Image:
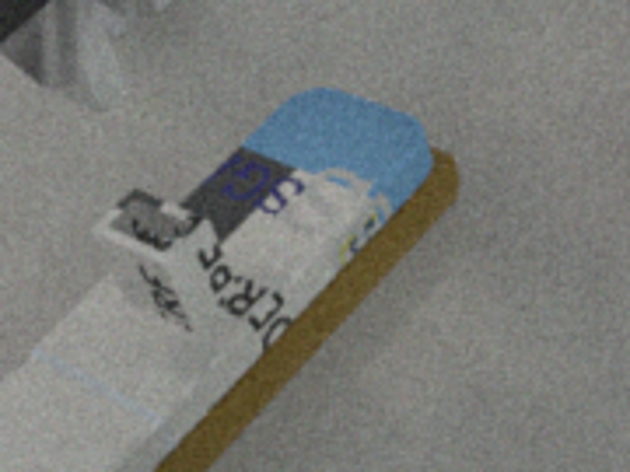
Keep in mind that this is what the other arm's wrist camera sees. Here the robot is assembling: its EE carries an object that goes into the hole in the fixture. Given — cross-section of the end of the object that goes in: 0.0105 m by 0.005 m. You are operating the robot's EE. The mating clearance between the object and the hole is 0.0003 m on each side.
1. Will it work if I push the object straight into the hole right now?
Yes. It's lined up and straight, so slide it straight in.

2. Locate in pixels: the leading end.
[88, 90]

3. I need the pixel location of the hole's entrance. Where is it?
[149, 225]

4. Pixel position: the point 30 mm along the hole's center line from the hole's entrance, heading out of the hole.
[69, 48]

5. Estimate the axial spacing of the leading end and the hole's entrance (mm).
23.3

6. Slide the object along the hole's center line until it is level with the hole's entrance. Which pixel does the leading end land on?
[149, 225]
